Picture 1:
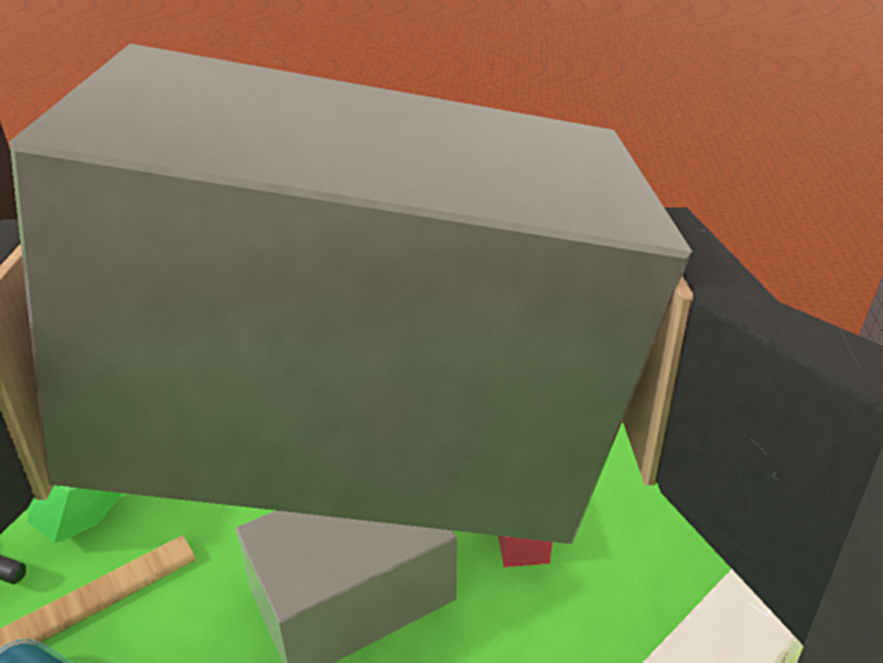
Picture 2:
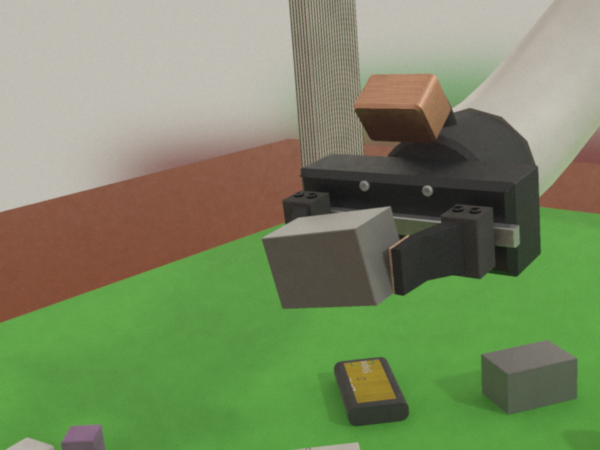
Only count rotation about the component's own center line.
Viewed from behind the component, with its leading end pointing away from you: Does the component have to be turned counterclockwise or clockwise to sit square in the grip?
Counterclockwise

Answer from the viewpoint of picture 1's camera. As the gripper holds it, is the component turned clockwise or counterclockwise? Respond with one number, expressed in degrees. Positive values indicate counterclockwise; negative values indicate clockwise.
-11

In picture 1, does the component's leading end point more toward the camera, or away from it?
Away
